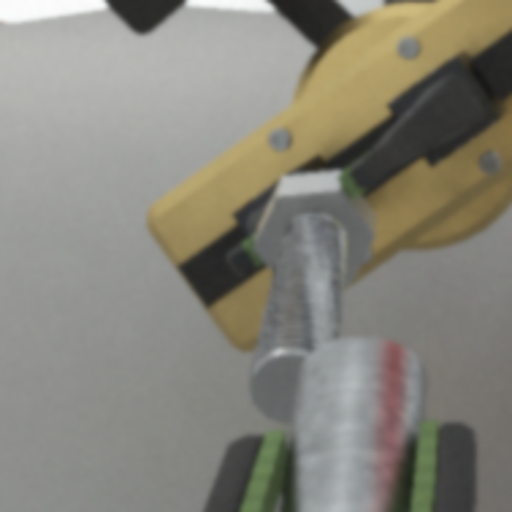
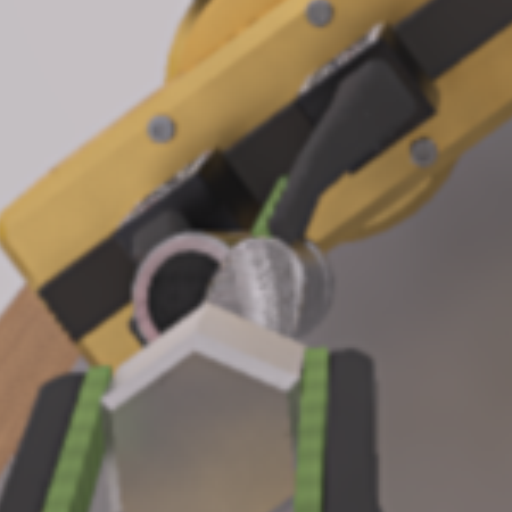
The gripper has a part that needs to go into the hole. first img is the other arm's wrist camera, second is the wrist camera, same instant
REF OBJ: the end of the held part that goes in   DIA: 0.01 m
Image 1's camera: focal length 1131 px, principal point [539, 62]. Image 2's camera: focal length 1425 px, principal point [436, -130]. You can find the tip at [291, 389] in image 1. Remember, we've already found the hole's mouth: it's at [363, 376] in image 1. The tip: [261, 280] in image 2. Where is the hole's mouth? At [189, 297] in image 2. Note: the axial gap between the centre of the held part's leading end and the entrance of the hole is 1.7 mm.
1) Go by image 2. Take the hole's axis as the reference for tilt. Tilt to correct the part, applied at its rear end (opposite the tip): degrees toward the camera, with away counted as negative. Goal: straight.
-13°

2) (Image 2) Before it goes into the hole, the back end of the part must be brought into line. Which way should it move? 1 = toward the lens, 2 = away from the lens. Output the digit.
2

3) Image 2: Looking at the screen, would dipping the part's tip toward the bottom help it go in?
Yes

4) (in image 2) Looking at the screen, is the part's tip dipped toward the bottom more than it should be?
No

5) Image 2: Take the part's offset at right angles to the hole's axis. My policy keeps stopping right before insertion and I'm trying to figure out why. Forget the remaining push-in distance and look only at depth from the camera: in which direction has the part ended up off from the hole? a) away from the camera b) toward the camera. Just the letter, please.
b

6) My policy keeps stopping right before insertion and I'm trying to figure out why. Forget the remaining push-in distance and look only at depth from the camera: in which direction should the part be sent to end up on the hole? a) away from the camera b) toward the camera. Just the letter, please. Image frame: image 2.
a
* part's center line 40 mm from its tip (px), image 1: [314, 240]
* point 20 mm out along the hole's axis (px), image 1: [374, 248]
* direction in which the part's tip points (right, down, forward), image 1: [0.12, 0.28, -0.95]
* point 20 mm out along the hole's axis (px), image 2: [110, 307]
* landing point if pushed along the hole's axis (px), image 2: [266, 279]
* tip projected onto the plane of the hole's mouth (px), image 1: [289, 401]
